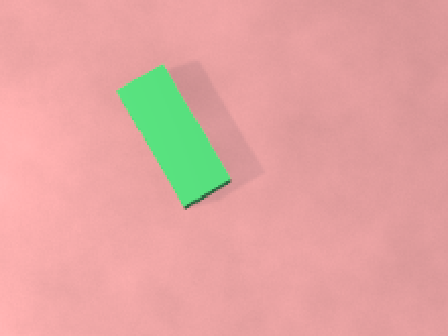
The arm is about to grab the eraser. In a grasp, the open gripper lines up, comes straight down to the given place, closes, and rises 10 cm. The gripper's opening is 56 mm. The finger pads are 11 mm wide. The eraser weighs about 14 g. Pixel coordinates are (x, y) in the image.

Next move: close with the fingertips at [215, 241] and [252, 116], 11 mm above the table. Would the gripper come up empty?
Yes.
